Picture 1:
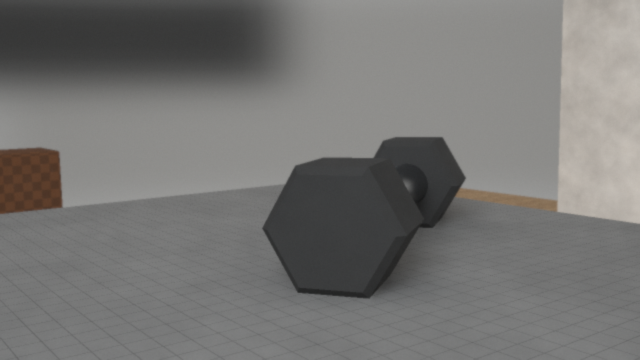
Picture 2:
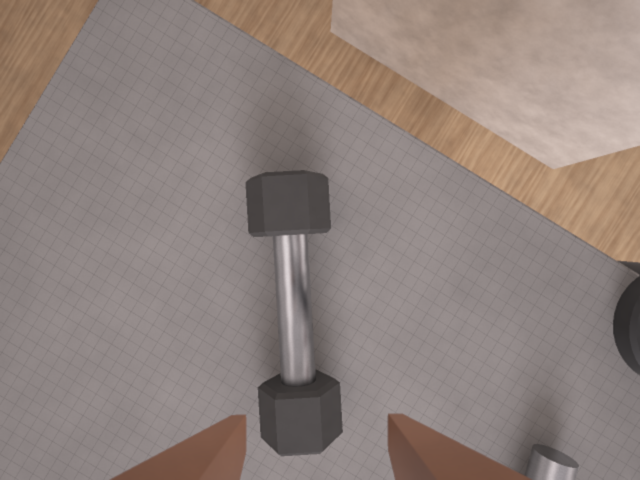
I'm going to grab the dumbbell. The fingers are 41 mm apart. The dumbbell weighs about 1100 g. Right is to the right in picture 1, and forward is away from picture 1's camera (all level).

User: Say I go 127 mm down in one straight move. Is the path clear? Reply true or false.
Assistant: true
